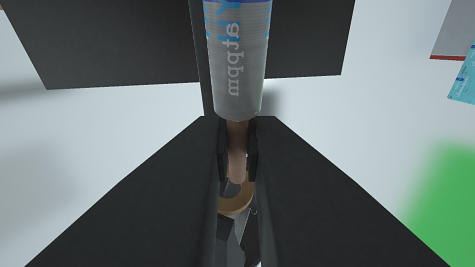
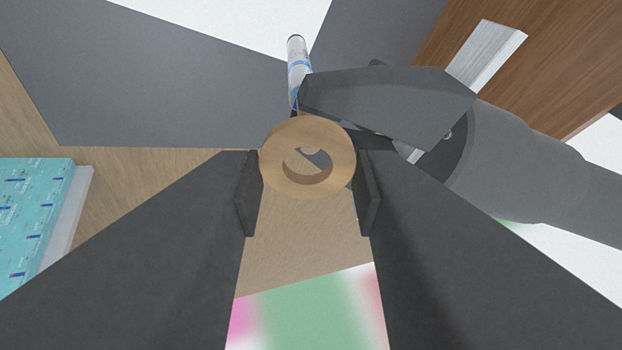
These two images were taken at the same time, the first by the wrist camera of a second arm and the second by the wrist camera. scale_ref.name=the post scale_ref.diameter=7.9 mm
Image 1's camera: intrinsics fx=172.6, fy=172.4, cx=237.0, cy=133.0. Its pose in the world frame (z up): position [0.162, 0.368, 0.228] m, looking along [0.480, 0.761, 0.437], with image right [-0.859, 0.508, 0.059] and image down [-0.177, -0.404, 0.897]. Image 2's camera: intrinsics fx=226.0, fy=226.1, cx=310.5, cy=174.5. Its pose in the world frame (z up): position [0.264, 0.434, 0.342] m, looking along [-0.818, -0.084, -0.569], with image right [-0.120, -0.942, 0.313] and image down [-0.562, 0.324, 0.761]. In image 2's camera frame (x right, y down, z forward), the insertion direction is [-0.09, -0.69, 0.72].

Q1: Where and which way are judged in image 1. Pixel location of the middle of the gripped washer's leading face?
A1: (227, 185)
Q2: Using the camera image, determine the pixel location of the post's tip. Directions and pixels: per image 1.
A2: (237, 177)
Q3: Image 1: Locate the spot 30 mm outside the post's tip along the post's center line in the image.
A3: (237, 206)
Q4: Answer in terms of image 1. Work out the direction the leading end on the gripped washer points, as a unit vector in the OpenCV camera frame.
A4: [0.00, -0.69, -0.72]
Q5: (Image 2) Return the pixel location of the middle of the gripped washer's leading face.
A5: (307, 157)
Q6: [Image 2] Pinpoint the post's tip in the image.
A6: (310, 147)
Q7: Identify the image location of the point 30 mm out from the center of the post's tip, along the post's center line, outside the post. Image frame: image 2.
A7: (319, 210)
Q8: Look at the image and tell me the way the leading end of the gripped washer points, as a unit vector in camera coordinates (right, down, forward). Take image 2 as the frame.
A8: [-0.01, -0.67, 0.74]
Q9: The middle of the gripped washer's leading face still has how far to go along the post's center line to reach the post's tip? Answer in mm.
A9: 13.5 mm
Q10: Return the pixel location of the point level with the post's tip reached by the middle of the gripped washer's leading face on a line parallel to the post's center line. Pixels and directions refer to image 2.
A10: (304, 133)
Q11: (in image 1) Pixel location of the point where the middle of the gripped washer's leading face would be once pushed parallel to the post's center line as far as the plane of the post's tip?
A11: (226, 170)
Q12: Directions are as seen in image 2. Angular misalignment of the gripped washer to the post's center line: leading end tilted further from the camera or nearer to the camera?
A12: further
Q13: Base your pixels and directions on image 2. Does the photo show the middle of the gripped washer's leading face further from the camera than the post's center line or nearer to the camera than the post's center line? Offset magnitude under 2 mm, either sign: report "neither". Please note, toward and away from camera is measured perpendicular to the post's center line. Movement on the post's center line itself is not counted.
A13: nearer
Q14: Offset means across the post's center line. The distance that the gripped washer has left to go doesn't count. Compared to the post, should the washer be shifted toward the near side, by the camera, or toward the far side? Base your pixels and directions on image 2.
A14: Toward the far side, 6.7 mm.
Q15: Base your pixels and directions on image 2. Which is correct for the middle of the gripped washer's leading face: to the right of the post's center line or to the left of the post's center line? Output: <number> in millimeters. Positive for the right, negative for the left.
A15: -1.4
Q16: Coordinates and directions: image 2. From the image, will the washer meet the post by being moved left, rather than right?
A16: No
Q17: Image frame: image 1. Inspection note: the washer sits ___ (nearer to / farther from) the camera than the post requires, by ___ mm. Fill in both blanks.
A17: Farther from, 4.5 mm
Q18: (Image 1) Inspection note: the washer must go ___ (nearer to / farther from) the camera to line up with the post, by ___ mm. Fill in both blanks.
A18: Nearer to, 4.5 mm
